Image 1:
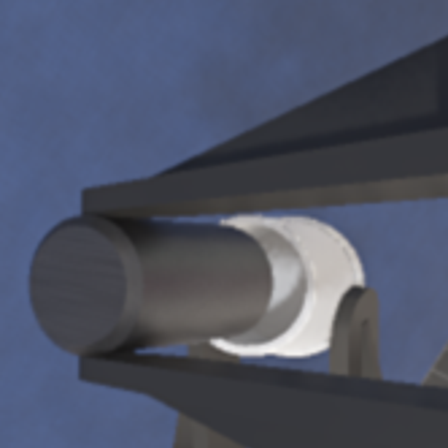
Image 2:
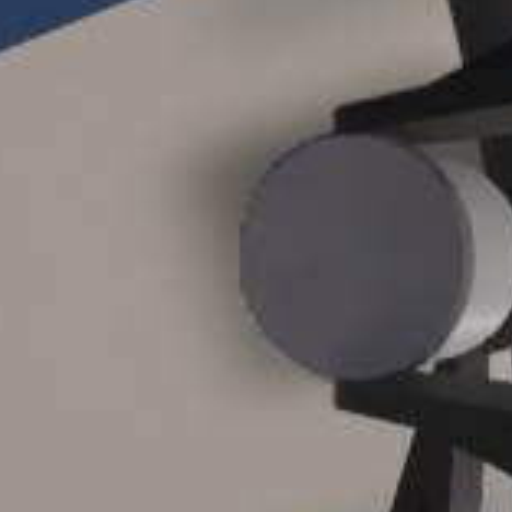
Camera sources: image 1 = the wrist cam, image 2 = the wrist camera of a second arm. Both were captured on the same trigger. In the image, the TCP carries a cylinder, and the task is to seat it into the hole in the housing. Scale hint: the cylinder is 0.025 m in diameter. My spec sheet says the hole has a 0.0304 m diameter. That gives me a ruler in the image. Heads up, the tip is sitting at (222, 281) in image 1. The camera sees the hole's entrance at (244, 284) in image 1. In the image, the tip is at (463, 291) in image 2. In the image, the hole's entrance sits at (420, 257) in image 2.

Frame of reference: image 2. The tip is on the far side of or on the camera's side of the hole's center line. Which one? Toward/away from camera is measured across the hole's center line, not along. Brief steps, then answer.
Image 2: tip at (463, 291), hole at (420, 257)
Image 1: tip at (222, 281), hole at (244, 284)
Let g be the gap along the axis, d the offset away from image 2's camera, and s the offset downward in image 2
s ≈ 6.3 mm
In image 2 it looks 7.9 mm out along the axis: 0.36 g - 0.93 d + 0.05 s = 7.9
In image 1 it looks -0.6 mm across the axis (down is positive): -0.98 d + 0.2 s = -0.6
Solving: g = 26.0 mm, d = 1.9 mm
Final answer: far side
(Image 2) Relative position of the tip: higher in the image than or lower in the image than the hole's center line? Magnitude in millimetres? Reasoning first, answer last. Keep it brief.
Tip at (463, 291), hole at (420, 257)
Gap along the axis ≈ 26.1 mm
Pushed straight in, it lands at (411, 296)
Its miss has a component of 37.9 px down in the image
Scale that way ≈ 5.97 px/mm
Offset = 37.9 / 5.97 = 6.3 mm
Final answer: lower, 6.3 mm
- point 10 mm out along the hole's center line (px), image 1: (226, 284)
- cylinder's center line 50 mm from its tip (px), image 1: (85, 285)
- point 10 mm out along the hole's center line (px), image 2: (441, 257)
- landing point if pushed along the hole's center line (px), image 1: (271, 282)
